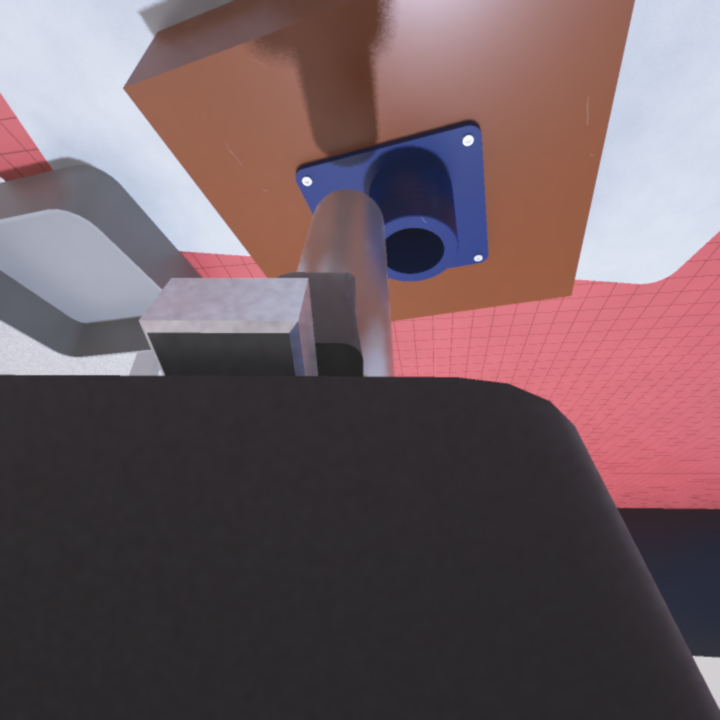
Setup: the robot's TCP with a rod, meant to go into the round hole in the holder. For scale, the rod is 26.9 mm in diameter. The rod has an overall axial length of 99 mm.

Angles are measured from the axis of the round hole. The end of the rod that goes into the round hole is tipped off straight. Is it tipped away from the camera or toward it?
away

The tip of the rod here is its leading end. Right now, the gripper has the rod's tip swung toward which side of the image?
Left

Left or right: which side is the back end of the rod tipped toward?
Right

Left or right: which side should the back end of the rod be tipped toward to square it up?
Left

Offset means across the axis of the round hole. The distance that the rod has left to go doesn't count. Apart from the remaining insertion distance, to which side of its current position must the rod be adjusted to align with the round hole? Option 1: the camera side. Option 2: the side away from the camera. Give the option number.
2

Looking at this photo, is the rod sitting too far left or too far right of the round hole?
It's sitting too far left.

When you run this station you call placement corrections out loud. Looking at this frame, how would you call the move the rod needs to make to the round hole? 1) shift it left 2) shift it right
2

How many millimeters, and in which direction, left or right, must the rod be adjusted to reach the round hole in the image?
26 mm, right
